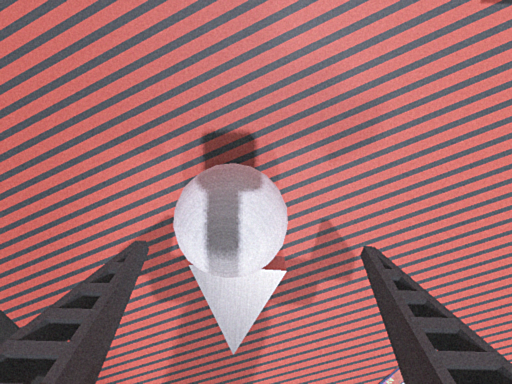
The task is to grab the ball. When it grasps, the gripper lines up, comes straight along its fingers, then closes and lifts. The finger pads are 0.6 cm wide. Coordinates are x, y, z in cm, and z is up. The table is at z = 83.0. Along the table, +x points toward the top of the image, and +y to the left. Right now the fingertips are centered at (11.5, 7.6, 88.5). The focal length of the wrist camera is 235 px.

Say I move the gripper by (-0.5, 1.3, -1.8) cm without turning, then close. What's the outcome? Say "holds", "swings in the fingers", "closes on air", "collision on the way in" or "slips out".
holds

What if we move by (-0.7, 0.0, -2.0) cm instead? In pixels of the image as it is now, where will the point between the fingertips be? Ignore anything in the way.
(255, 237)
